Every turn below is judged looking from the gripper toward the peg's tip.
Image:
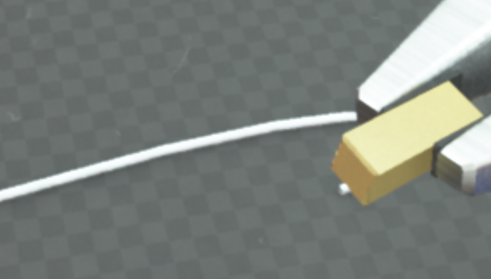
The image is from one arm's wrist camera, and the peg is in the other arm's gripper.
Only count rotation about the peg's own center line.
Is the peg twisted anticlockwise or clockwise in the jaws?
Anticlockwise
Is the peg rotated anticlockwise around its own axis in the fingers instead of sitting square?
Yes
